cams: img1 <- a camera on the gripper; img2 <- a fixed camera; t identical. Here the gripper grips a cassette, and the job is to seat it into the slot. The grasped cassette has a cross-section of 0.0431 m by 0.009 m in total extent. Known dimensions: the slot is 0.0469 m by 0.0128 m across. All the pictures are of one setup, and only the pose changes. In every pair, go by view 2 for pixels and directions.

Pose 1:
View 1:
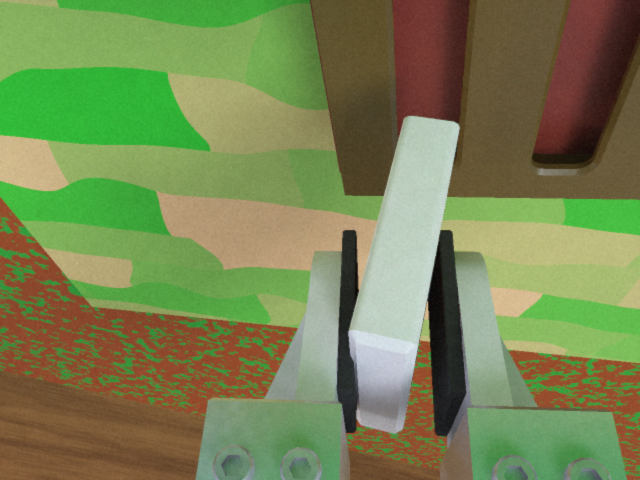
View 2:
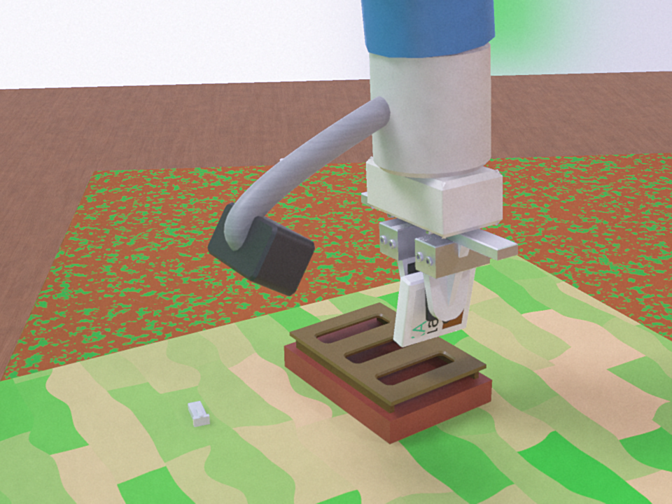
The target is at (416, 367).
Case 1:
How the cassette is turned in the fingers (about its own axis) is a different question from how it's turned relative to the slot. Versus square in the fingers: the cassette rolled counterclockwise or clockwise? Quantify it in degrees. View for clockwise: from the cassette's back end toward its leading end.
Counterclockwise, 0.1°

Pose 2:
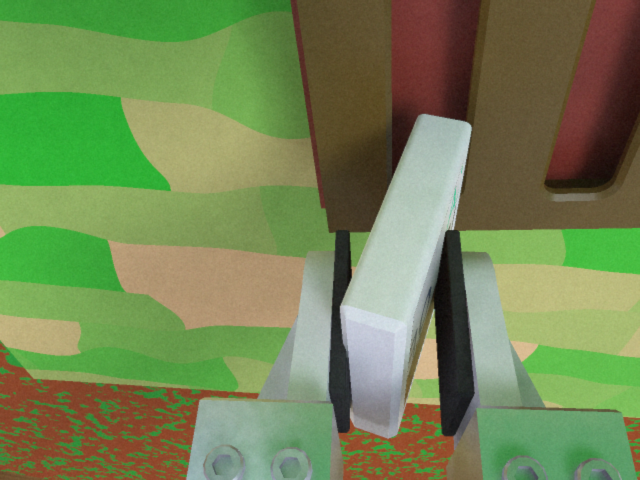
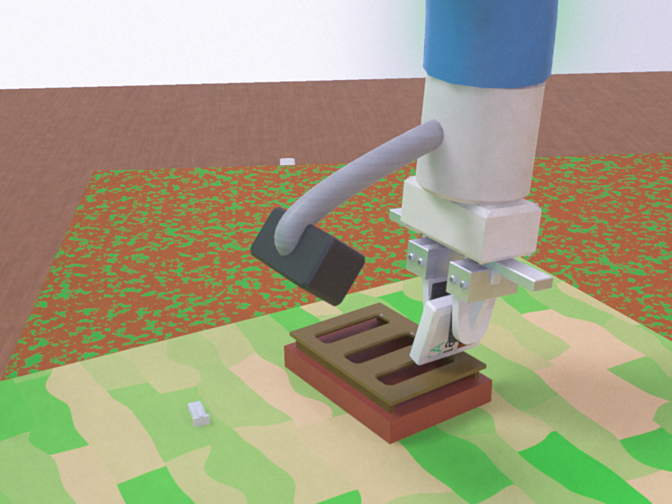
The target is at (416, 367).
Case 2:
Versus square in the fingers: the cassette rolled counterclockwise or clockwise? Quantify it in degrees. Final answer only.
Counterclockwise, 0.3°
